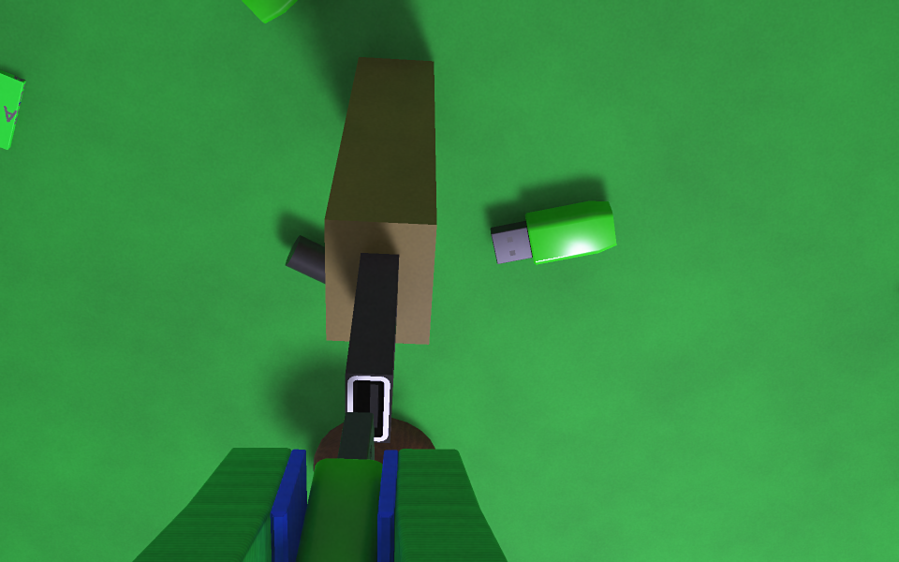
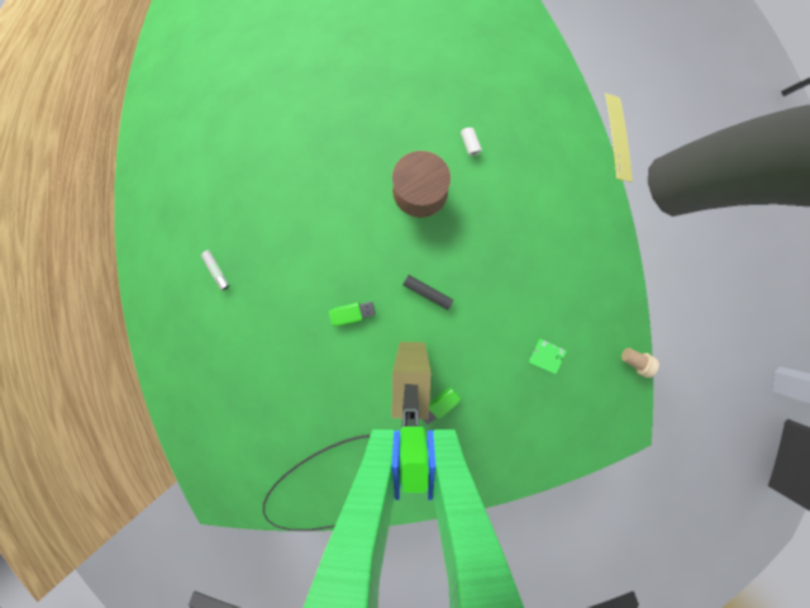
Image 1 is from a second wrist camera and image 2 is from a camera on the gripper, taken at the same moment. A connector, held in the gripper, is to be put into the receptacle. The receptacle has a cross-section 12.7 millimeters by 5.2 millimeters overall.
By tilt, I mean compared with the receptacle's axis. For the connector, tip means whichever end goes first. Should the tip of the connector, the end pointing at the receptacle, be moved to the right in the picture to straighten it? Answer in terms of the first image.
No
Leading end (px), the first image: [360, 439]
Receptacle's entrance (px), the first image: [368, 409]
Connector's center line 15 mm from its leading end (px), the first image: [349, 509]
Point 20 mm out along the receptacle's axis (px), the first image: [360, 497]
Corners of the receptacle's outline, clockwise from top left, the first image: [353, 379], [384, 380], [382, 437], [352, 436]
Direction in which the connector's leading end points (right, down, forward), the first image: [0.02, -0.54, 0.84]
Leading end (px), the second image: [411, 430]
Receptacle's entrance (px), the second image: [410, 422]
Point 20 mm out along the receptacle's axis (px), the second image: [409, 442]
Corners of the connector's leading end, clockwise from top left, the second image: [406, 418], [416, 418], [416, 441], [406, 441]
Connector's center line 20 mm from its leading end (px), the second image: [413, 451]
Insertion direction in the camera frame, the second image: [0.00, -0.04, 1.00]
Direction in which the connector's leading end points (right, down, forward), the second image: [-0.04, -0.04, 1.00]
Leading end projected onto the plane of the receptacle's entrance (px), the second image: [411, 423]
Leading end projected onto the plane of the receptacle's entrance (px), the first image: [363, 407]
